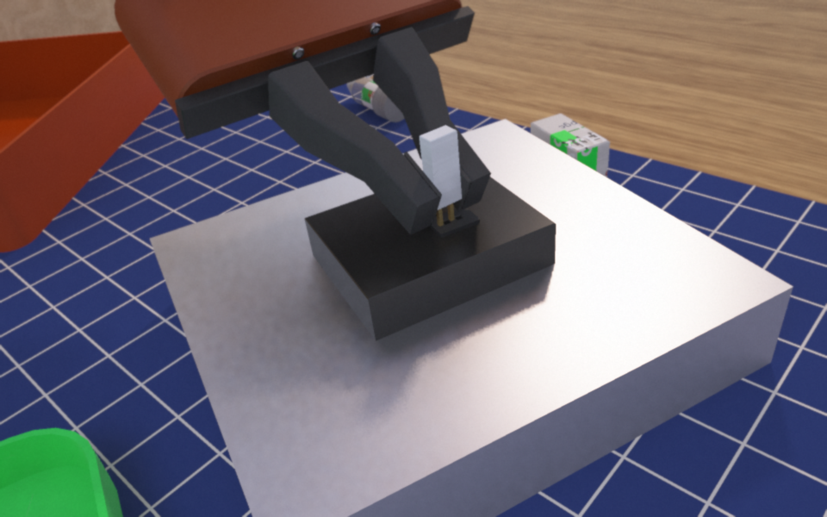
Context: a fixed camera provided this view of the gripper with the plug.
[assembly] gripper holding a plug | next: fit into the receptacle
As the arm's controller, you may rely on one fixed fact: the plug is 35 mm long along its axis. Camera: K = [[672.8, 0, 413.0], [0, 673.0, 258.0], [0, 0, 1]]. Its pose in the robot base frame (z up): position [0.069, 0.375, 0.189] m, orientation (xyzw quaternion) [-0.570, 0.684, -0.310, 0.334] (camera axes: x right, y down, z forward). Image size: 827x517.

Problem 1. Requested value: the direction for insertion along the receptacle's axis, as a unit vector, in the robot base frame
[0.00, 0.00, -1.00]
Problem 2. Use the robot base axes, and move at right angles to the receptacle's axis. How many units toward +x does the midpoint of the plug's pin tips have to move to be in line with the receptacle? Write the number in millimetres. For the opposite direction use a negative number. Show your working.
Move to the right ≈ 2.5 mm, along [-0.12, -0.99, 0.00]
Move away from the viewer ≈ 1.6 mm, along [0.99, -0.12, 0.00]
x: 2.5 × -0.12 + 1.6 × 0.99 = 1.3 mm
So: 1.3
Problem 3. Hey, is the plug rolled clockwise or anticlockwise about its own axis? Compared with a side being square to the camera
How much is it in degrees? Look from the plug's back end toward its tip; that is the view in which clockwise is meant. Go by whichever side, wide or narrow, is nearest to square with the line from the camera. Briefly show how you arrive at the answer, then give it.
Across its tip, its midline runs from (438, 225) to (453, 218)
Square to the camera, that would run from (436, 223) to (455, 221)
So it's rolled about 35° anticlockwise
So: anticlockwise, 35 degrees
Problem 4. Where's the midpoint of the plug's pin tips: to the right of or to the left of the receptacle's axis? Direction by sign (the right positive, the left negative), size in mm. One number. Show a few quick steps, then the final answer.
Tip at (446, 222), receptacle at (452, 219)
Gap along the axis ≈ 0.1 mm
Pushed straight in, it lands at (446, 222)
Its miss has a component of 7.0 px to the left
Scale that way ≈ 2.75 px/mm
Offset = 7.0 / 2.75 = 2.5 mm
So: -2.5
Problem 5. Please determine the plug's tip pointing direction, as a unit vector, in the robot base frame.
[0.00, 0.00, -1.00]
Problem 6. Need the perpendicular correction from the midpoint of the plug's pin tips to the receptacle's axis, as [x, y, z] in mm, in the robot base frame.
[1.2, -2.7, 0.0]
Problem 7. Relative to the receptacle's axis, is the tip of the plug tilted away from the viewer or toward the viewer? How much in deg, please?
0 degrees
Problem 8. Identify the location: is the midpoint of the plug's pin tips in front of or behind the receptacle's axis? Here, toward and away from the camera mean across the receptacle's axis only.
in front
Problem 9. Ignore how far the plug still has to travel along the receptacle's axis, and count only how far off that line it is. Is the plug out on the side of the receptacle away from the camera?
No
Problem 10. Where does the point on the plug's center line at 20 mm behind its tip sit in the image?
(441, 173)
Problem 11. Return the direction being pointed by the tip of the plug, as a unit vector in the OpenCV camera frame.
[0.10, 0.80, 0.59]
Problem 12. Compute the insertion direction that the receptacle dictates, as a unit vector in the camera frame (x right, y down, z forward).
[0.10, 0.80, 0.59]
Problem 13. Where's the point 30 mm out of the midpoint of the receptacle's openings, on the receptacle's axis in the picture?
(446, 145)
